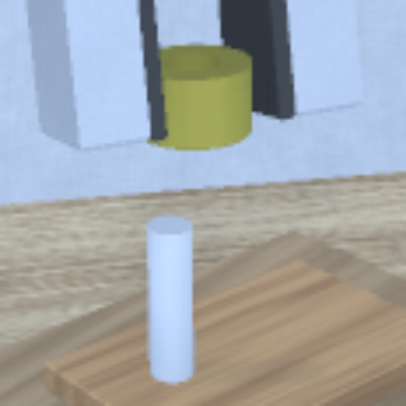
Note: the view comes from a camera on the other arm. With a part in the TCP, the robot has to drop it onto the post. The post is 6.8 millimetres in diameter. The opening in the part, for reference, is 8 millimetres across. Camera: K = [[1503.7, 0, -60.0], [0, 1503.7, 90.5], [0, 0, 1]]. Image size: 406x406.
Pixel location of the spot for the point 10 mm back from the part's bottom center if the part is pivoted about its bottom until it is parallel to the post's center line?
(193, 64)
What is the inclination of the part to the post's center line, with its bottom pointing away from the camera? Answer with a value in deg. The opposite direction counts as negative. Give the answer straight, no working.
-2
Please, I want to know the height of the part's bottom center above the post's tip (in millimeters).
18.1
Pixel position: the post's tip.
(169, 225)
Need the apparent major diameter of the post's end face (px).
45
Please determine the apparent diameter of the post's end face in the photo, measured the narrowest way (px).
19
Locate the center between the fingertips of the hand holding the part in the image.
(199, 121)
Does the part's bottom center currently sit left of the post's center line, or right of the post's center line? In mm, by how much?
3.6 mm right
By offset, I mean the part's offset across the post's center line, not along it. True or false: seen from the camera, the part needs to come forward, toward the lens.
False
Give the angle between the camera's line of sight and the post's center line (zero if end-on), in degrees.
65
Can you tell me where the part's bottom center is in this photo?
(193, 130)
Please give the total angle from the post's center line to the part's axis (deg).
2
